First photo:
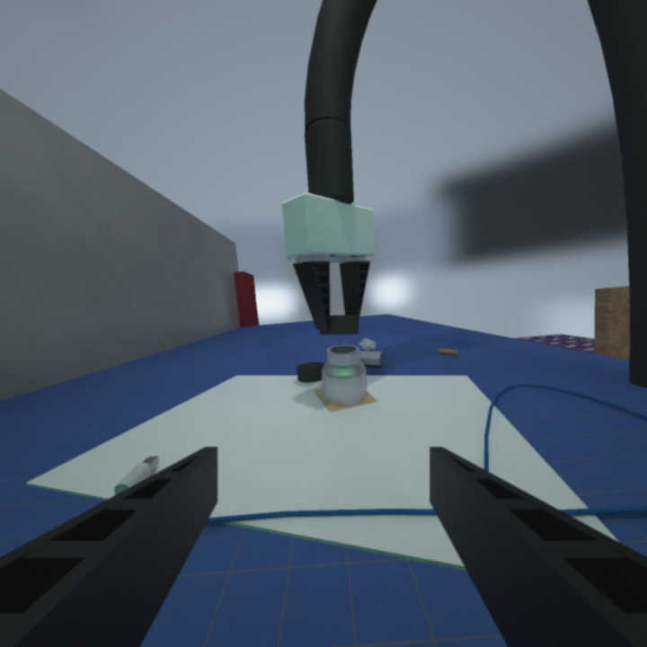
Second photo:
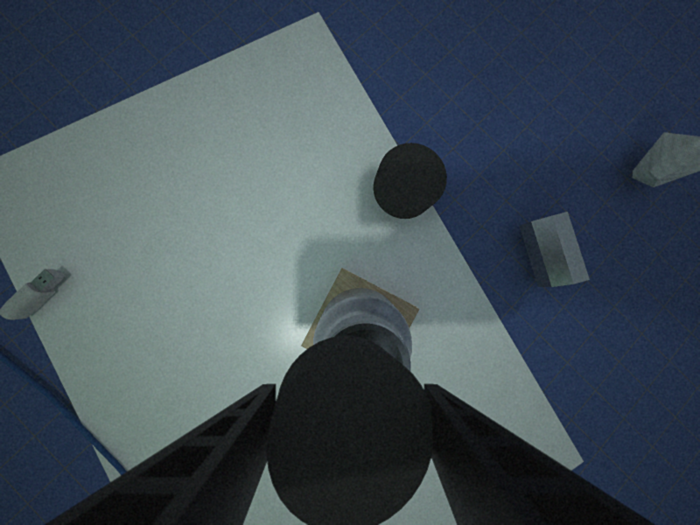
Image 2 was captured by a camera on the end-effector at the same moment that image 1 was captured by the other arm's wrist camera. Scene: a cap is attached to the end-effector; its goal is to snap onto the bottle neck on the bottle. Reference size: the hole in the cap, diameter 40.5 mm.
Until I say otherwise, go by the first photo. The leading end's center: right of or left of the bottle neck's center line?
left

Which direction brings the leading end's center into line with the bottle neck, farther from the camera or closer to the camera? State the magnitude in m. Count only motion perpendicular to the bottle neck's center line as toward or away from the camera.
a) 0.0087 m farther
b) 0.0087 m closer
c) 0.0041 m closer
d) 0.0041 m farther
a

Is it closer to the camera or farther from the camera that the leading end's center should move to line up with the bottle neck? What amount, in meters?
0.0087 m farther

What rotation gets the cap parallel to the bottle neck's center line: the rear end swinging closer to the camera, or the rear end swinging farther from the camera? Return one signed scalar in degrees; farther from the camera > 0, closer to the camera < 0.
-12

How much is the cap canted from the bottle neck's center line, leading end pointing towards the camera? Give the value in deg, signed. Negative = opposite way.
12

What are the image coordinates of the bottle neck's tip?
[343, 349]

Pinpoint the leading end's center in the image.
[339, 334]

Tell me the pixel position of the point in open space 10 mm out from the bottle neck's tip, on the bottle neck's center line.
[342, 341]

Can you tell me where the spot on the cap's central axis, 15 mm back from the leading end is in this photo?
[339, 321]

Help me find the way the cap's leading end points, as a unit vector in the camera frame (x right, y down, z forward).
[0.01, 1.00, -0.01]

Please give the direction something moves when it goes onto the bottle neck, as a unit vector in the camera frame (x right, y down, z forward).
[0.05, 0.98, 0.20]

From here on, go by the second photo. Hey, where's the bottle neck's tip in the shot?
[365, 366]

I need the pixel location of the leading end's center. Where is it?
[343, 401]

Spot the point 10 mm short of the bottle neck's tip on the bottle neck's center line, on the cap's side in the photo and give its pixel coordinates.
[367, 378]

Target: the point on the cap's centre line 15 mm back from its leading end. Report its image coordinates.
[351, 425]

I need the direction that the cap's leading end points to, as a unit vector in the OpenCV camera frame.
[-0.17, 0.10, 0.98]

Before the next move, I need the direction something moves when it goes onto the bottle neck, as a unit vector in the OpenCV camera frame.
[0.00, -0.02, 1.00]

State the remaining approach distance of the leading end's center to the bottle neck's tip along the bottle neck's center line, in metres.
0.0209 m

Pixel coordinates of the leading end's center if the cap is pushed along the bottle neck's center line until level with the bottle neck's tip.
[345, 373]

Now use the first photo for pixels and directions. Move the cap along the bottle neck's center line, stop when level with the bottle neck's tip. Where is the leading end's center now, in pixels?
[340, 351]

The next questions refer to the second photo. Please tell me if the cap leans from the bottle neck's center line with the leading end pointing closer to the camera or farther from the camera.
farther

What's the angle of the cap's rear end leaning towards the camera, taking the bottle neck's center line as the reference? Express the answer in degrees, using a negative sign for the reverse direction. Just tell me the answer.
6
